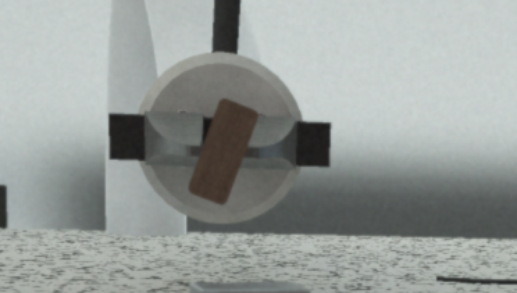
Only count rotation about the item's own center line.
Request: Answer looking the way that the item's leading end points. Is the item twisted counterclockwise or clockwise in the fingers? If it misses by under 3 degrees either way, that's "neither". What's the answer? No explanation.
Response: counterclockwise
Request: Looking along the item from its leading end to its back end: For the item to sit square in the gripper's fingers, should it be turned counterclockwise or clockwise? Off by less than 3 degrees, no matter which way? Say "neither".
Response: counterclockwise
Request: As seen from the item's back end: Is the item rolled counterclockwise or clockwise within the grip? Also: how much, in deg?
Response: counterclockwise, 19 degrees
